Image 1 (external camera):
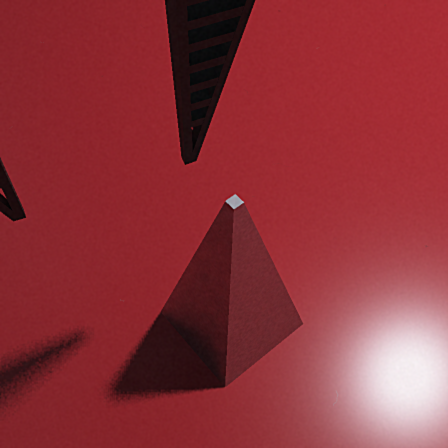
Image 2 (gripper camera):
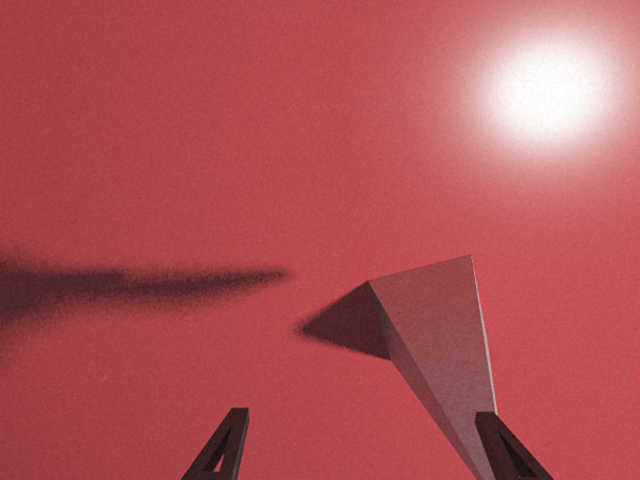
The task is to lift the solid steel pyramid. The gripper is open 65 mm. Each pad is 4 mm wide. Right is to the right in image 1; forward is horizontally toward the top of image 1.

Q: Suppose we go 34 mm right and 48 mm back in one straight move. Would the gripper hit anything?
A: Yes.
